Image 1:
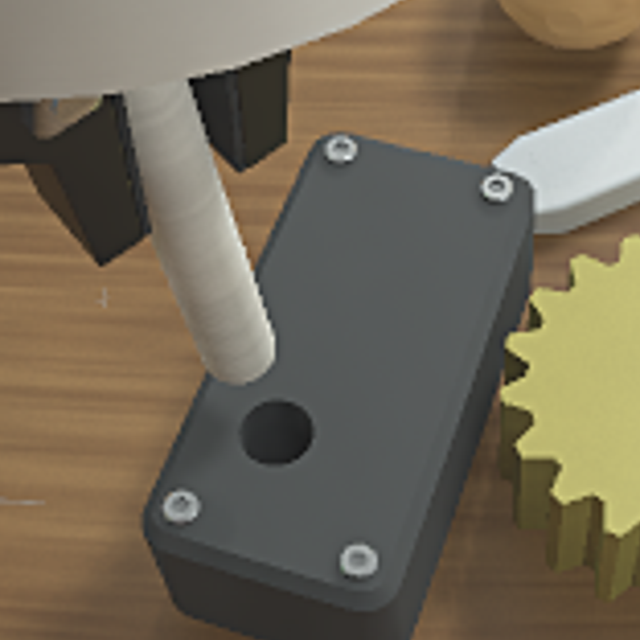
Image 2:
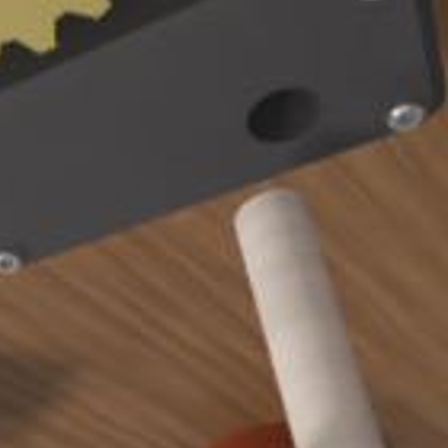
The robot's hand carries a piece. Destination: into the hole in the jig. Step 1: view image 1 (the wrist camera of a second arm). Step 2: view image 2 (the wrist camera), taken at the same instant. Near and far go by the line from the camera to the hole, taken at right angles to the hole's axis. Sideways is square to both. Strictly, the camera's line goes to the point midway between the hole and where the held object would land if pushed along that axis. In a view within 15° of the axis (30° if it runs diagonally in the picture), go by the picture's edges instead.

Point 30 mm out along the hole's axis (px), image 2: [317, 294]
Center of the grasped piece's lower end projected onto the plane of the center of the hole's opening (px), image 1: [248, 391]
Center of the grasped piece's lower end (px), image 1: [238, 349]
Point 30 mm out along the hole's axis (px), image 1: [249, 309]
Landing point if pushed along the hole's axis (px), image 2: [259, 156]
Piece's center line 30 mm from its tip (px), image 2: [323, 396]
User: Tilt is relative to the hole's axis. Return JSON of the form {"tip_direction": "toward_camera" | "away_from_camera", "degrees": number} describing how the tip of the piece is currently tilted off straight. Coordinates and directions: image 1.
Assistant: {"tip_direction": "away_from_camera", "degrees": 3}
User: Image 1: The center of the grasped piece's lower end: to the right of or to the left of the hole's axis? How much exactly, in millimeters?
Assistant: Left, 2 mm
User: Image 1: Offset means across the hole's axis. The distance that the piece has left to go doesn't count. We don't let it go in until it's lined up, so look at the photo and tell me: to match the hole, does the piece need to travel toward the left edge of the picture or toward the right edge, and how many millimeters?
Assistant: Toward the right edge, 2 mm
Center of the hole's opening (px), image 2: [283, 116]
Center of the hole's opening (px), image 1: [276, 432]
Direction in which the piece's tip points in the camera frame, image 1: [0.03, 0.62, 0.78]
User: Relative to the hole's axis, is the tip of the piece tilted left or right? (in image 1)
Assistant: Right
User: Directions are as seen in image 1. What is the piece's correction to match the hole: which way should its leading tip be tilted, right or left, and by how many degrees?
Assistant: Left, 4 degrees
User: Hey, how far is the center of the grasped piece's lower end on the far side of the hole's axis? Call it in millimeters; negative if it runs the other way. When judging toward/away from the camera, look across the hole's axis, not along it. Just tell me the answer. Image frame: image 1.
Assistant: 7
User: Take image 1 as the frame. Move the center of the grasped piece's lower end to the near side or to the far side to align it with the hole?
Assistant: Near side
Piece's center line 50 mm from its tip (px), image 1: [153, 124]
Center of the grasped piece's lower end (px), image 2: [269, 214]
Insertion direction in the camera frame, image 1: [-0.02, 0.68, 0.73]
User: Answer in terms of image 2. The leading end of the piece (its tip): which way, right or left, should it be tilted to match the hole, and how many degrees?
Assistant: Right, 5°
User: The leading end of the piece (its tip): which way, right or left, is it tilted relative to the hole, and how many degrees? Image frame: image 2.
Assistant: Left, 5°
